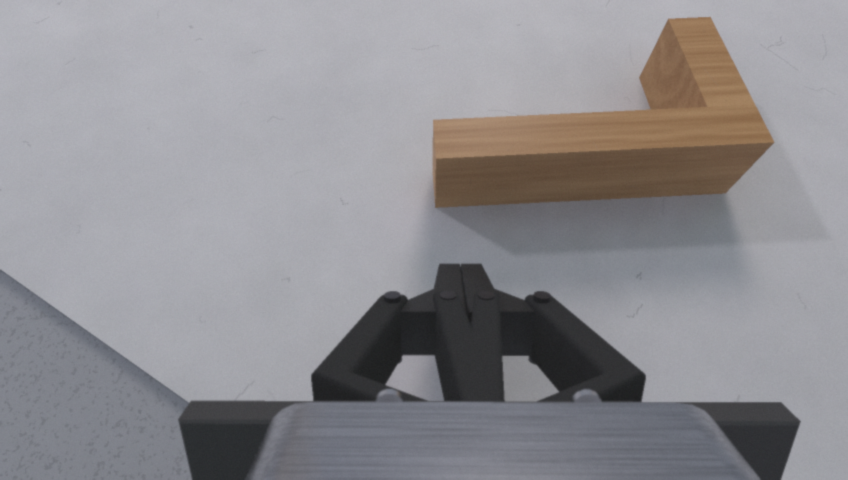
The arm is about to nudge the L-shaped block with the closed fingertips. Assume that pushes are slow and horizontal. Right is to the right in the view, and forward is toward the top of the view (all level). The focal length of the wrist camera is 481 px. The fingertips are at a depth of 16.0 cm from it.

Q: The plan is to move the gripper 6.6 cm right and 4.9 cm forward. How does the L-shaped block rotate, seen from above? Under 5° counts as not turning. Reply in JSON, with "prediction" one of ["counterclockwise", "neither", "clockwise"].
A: {"prediction": "neither"}

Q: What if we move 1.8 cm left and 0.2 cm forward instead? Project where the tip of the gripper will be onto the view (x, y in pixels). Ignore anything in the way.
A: (406, 277)

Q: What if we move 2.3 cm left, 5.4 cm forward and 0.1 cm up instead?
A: (396, 152)

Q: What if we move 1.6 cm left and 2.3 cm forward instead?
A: (413, 222)
